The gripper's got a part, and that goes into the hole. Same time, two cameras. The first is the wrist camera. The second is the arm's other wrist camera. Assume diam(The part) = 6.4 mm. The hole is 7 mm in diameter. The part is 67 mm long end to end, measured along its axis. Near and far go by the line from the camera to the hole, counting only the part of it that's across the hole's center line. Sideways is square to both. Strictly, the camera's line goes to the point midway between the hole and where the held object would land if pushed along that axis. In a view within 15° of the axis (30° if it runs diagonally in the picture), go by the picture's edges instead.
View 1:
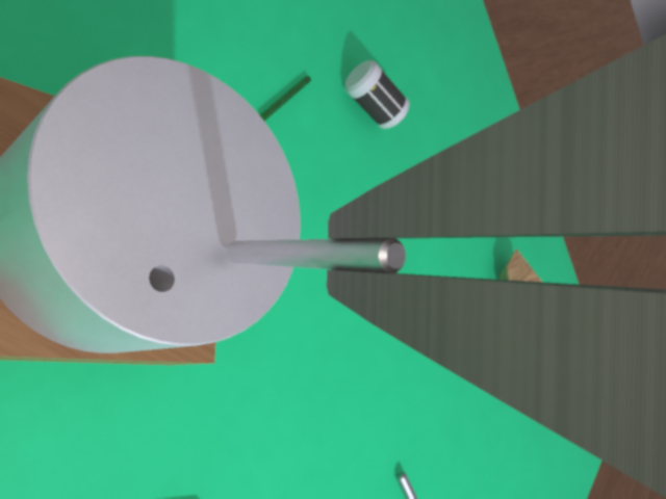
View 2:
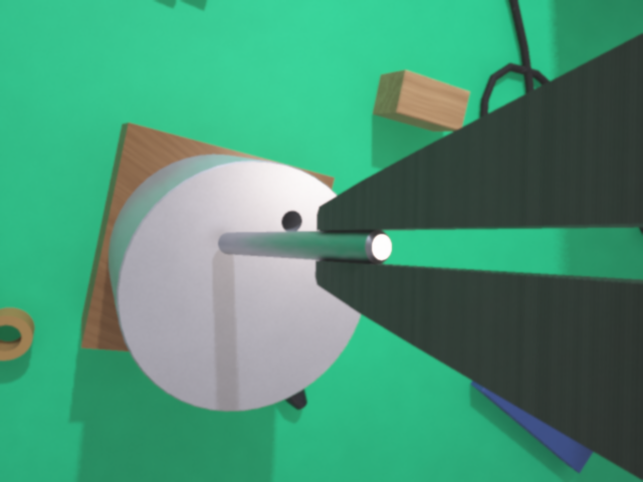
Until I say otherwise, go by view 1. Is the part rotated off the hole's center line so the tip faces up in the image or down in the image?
Up
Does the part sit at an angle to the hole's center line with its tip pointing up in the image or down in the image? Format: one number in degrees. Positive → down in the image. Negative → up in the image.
-8
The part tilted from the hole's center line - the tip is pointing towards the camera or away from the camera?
Away
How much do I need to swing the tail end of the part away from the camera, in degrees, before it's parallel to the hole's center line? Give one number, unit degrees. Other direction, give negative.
12
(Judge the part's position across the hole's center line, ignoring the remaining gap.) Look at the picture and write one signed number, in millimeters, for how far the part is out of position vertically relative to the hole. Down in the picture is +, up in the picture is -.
-1.3 mm
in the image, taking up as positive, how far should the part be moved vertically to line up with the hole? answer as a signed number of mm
-1.3 mm
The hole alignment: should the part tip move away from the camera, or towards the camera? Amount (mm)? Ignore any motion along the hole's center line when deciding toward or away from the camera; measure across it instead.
22.0 mm towards
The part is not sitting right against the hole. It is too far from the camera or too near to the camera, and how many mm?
Too far from the camera, by 22.0 mm.
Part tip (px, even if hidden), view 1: (235, 251)
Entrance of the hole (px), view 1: (162, 278)
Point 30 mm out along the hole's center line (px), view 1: (227, 259)
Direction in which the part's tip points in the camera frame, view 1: [-0.57, -0.01, 0.82]
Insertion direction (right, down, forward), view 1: [-0.70, 0.17, 0.69]
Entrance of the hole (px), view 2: (291, 221)
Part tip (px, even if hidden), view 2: (227, 243)
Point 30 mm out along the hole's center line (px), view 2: (334, 239)
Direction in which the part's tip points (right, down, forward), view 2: [-0.57, -0.01, 0.82]
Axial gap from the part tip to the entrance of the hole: 3.2 mm
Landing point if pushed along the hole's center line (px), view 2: (224, 241)
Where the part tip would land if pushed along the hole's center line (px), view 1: (229, 253)
